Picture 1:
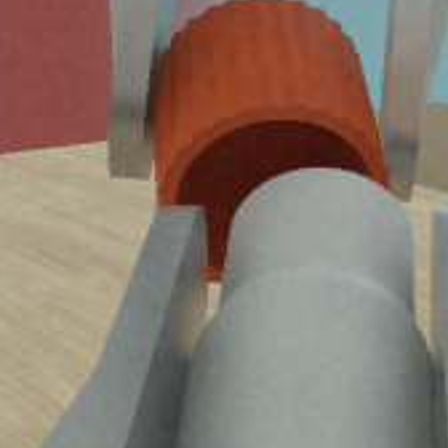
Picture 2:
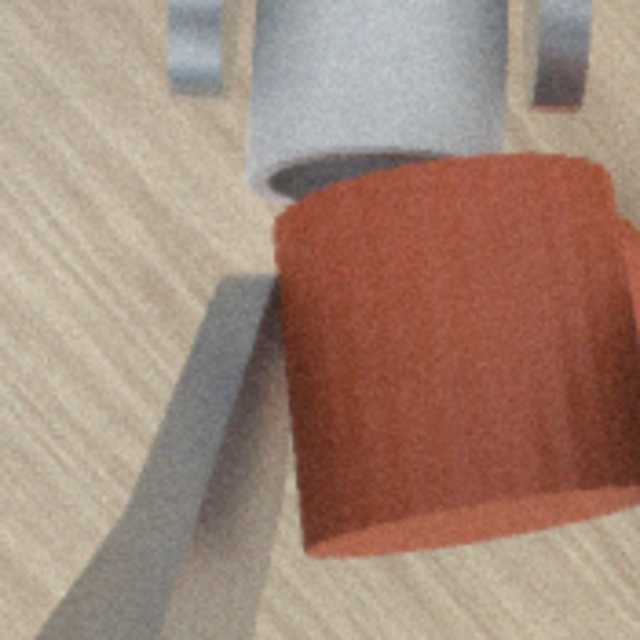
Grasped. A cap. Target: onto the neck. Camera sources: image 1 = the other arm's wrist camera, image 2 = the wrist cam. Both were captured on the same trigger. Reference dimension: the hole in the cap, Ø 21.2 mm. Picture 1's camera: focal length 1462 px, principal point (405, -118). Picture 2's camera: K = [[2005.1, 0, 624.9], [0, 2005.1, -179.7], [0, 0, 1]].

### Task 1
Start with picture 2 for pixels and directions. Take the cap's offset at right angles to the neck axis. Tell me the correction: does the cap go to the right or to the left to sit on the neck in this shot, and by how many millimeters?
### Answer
To the left, 5 millimeters
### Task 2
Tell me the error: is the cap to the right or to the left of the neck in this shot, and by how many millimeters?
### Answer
To the right, 5 millimeters
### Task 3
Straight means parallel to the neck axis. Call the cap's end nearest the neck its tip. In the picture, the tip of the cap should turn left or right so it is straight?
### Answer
right
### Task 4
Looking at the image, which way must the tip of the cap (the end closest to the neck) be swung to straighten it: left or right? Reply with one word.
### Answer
right
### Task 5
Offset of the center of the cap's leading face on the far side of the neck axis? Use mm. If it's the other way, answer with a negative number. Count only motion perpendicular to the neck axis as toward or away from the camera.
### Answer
-3
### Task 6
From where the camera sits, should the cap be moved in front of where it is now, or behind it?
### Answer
behind
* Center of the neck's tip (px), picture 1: (322, 241)
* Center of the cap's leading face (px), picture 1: (275, 202)
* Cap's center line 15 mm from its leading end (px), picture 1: (264, 121)
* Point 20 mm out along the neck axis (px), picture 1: (329, 133)
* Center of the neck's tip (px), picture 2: (375, 185)
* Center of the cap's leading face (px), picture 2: (443, 204)
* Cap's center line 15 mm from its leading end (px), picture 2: (471, 411)
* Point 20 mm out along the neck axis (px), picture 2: (362, 461)
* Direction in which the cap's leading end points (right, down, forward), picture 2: [-0.17, -0.90, 0.41]
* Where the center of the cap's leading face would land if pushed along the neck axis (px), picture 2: (444, 175)
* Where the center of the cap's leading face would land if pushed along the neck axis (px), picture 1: (273, 214)
